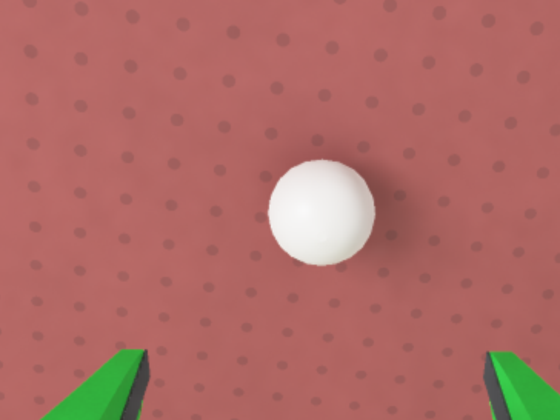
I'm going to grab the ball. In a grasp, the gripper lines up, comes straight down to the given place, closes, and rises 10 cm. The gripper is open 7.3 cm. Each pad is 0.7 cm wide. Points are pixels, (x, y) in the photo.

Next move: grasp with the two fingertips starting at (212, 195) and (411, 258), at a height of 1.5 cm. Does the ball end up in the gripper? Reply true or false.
true
